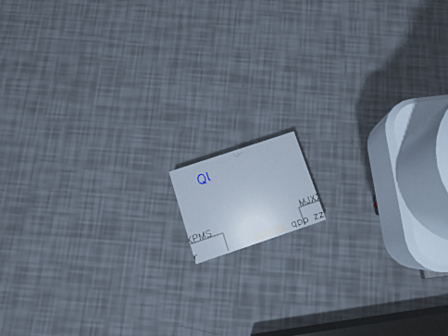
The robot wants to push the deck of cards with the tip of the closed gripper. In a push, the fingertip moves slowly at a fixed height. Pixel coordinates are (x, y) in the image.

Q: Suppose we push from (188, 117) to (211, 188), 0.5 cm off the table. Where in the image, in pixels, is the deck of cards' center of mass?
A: (246, 196)

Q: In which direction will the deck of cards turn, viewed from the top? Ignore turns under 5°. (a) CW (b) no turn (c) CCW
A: c
